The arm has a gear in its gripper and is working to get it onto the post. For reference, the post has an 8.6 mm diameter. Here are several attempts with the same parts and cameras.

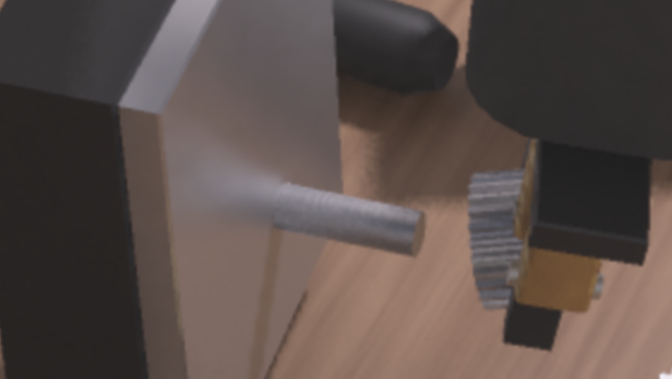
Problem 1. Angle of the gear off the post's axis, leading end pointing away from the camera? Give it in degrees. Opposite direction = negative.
-2

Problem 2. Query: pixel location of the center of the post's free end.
(419, 234)

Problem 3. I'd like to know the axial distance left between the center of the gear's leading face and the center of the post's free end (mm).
12 mm

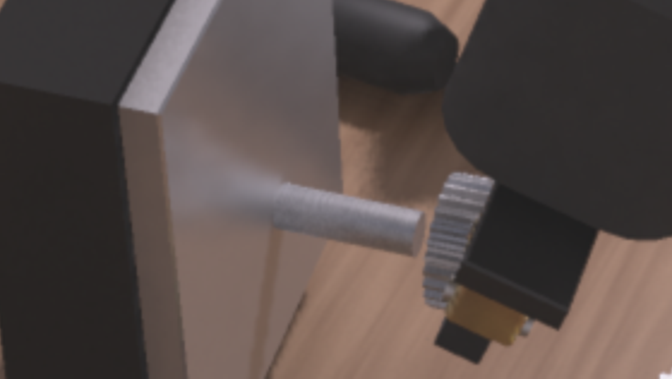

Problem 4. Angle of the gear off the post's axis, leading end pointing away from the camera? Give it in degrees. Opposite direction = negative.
0

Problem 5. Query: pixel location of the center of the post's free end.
(419, 234)

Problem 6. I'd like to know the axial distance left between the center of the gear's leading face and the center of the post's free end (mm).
5 mm

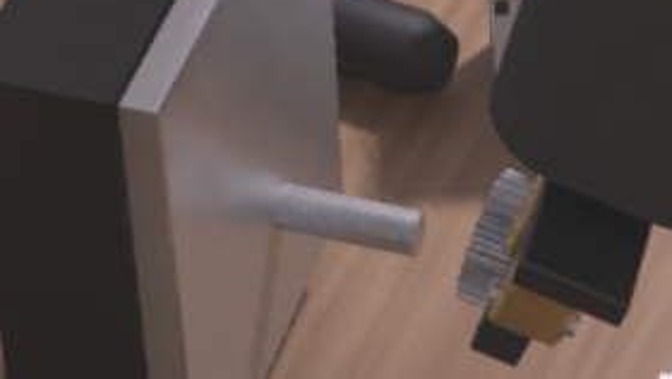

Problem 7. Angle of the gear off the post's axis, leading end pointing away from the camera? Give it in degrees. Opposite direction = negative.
-3

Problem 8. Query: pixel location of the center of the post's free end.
(419, 234)

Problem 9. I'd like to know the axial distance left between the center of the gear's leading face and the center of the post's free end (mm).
12 mm
